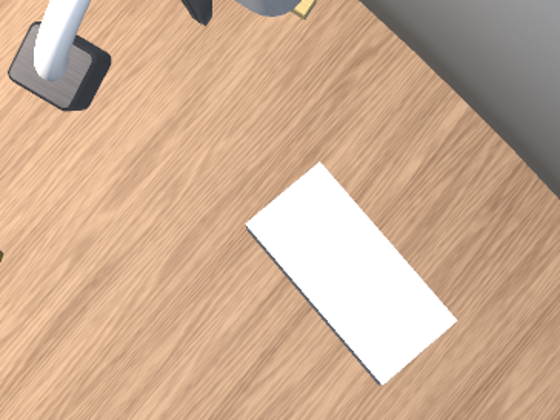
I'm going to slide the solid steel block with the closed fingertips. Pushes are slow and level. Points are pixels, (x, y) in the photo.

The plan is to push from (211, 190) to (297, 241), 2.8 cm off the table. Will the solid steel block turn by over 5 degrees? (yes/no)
no
